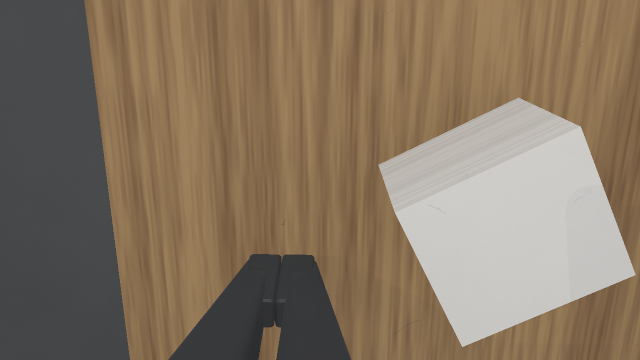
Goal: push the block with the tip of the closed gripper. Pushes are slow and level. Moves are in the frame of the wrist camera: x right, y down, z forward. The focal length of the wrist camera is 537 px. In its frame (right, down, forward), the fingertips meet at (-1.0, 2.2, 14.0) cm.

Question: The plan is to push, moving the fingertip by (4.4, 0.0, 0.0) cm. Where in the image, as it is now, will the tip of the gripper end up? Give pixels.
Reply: (451, 267)

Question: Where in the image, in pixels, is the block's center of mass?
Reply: (492, 213)

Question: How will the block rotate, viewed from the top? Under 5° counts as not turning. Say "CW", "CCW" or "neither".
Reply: CCW

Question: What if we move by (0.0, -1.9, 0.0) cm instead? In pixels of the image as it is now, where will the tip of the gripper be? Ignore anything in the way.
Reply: (282, 192)
